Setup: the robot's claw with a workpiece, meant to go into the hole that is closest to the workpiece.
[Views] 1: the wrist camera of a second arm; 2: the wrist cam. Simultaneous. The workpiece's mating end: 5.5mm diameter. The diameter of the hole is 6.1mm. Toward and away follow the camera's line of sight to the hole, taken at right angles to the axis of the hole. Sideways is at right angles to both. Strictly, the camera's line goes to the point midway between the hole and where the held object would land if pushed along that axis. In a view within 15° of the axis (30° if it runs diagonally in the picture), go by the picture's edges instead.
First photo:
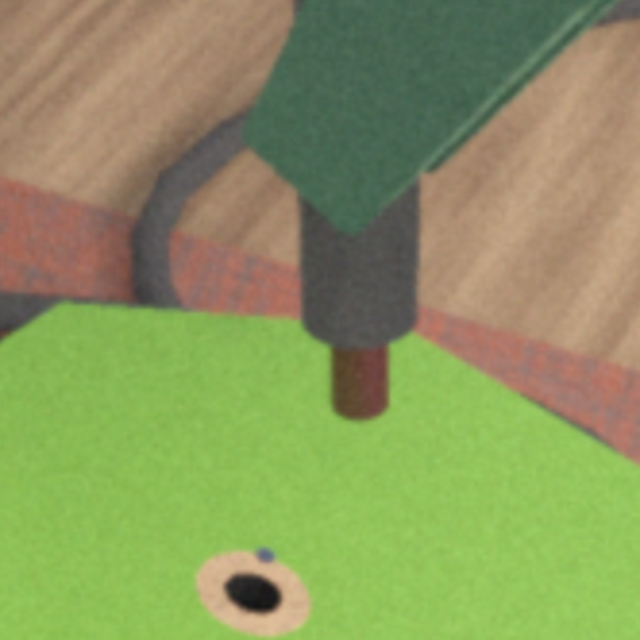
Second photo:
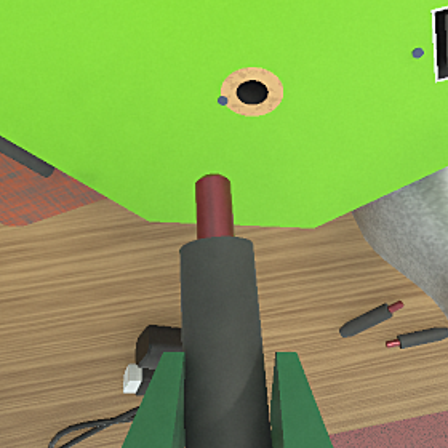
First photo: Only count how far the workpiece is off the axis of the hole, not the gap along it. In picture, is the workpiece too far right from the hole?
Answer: Yes

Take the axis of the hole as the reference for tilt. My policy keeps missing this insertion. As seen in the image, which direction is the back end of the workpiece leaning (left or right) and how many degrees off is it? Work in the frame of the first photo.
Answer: Left, 17 degrees

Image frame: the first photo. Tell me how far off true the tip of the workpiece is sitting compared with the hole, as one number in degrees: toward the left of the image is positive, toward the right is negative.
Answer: -17°

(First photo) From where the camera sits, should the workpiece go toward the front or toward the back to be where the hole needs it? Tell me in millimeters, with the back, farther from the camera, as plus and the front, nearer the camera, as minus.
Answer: -5.6 mm

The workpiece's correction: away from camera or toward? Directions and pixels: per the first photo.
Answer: Toward the camera.
